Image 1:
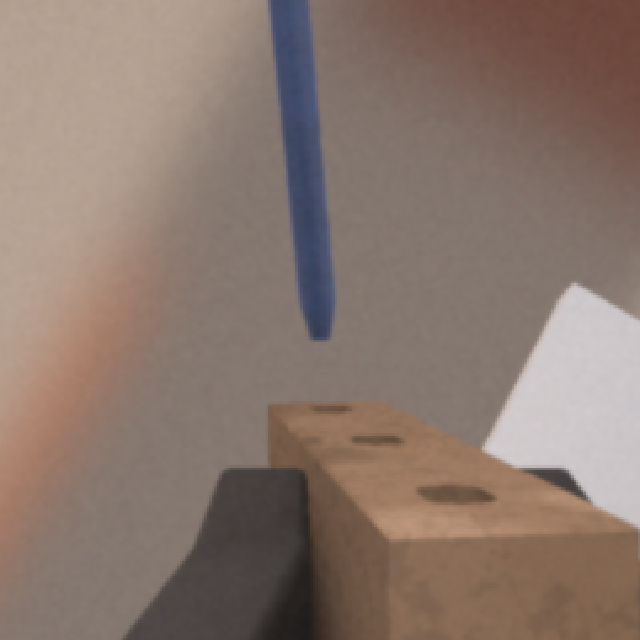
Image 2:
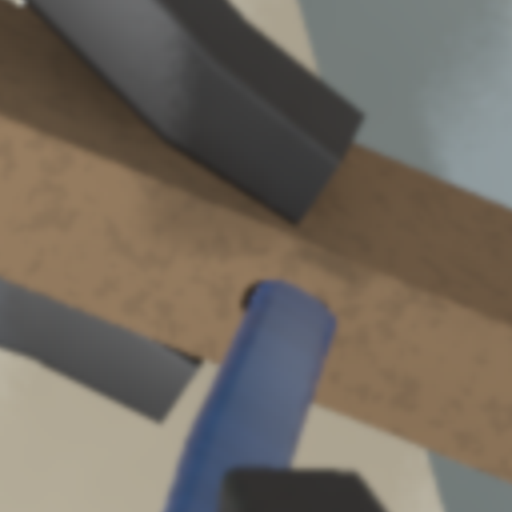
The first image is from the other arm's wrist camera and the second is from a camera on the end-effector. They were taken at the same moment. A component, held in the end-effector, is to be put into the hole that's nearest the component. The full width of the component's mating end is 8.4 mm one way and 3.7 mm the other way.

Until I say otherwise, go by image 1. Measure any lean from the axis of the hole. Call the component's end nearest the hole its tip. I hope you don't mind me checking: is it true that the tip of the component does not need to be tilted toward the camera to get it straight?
No
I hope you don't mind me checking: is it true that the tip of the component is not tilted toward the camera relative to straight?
Yes
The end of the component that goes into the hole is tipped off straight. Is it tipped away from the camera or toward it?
away
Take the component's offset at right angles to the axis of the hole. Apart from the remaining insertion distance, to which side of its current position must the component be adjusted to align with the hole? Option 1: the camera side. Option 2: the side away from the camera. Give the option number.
2
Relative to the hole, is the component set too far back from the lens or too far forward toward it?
Too far forward toward the lens, 4 mm.
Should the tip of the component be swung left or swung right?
It should be swung left.
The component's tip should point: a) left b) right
a
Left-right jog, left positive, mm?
-6 mm
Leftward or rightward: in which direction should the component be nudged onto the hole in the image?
Rightward
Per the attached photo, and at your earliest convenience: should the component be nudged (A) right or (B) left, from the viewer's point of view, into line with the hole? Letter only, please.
A
